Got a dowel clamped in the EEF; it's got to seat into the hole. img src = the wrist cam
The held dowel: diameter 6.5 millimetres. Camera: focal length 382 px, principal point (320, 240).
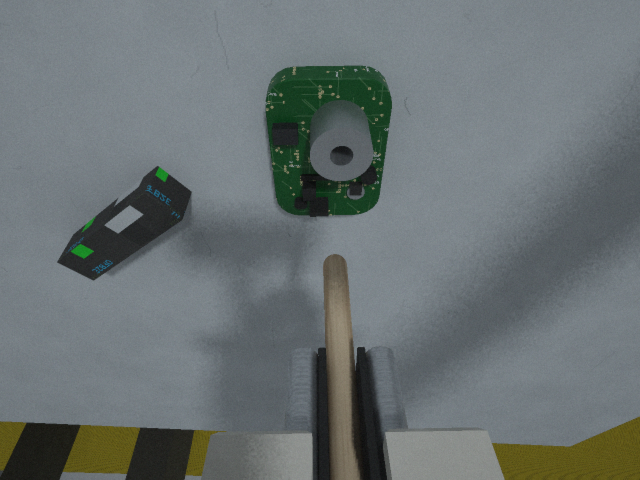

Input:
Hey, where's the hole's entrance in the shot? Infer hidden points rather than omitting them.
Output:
(341, 156)
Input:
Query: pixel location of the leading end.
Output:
(334, 256)
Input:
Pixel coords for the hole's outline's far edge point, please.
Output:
(342, 165)
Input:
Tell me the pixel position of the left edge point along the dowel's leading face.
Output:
(329, 257)
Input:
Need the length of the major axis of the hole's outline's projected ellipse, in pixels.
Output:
24
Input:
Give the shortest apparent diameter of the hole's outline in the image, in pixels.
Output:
20
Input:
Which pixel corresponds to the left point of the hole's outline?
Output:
(329, 156)
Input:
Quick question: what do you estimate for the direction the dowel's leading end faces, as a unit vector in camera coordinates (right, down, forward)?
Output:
[-0.02, -0.76, 0.65]
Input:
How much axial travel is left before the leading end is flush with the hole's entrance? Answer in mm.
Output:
28.8 mm
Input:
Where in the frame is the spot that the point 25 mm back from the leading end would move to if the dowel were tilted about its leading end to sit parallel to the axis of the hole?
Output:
(338, 340)
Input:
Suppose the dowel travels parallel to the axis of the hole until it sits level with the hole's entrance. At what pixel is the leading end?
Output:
(331, 189)
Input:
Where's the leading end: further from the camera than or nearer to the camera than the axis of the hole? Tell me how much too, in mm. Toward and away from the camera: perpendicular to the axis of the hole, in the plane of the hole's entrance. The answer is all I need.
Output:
12.5 mm further
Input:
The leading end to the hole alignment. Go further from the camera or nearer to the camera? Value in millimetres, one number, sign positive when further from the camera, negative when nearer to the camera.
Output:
-12.5
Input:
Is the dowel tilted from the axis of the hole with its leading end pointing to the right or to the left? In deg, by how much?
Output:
0 degrees
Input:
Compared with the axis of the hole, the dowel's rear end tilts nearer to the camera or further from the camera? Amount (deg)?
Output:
2 degrees further
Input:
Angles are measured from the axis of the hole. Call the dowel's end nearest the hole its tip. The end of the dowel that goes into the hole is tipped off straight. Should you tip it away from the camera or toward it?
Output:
away
